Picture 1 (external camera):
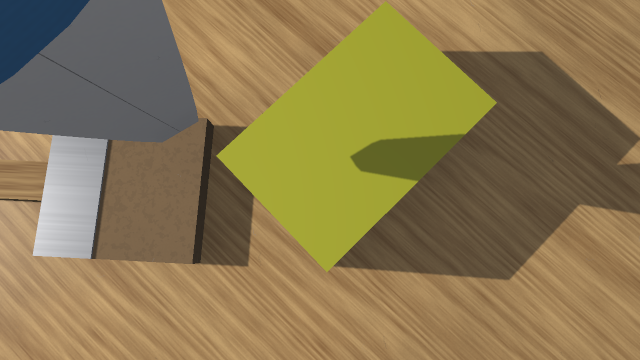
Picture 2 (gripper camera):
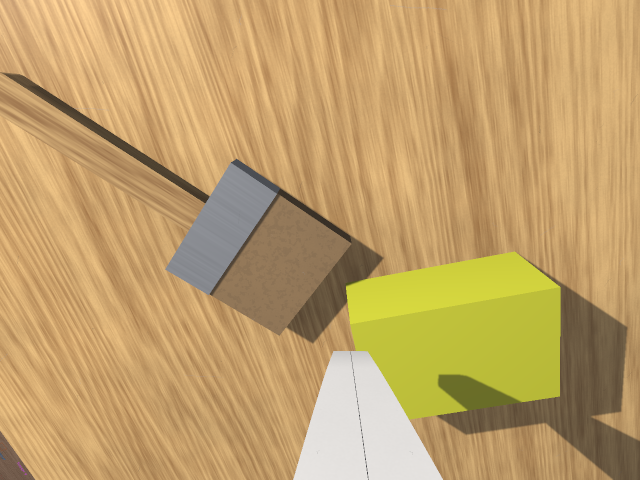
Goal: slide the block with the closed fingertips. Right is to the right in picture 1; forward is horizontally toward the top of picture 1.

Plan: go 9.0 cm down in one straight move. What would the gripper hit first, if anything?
The block
